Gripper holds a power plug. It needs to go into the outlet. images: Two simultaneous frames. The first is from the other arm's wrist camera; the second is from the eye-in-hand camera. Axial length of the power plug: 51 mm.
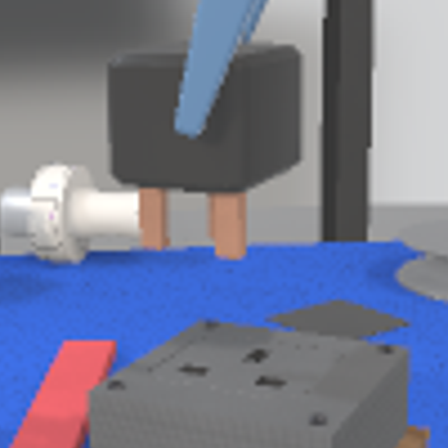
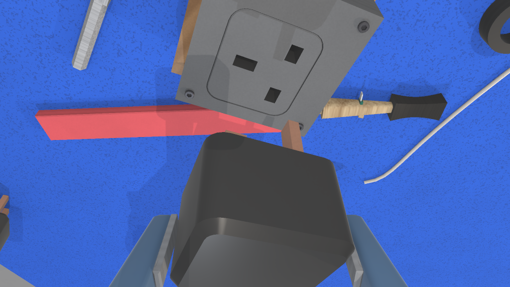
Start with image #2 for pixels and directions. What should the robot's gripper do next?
Swing the power plug's rear end 2° to the left, pivoting on its leading end. Shift the power plug 3 mm to the right and 10 mm toward the viewer. Then push it straight in.

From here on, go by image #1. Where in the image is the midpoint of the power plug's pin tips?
x=209, y=243

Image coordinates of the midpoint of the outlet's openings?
x=246, y=364

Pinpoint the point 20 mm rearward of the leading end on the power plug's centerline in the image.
x=208, y=168

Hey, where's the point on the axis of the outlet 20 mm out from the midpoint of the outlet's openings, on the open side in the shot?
x=246, y=292

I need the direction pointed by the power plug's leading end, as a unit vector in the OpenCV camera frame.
[-0.03, 0.94, 0.34]

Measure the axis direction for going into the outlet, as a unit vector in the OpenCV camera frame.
[-0.03, 0.95, 0.30]

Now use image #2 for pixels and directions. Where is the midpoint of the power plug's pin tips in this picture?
x=253, y=140

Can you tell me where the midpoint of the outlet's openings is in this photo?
x=261, y=69

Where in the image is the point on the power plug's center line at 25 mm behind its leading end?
x=255, y=195

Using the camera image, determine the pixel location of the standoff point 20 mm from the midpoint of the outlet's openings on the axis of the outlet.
x=262, y=98

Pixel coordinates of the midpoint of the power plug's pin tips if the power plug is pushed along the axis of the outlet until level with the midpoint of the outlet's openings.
x=254, y=88

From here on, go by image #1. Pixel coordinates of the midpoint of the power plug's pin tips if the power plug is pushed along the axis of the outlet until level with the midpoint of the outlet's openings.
x=211, y=359
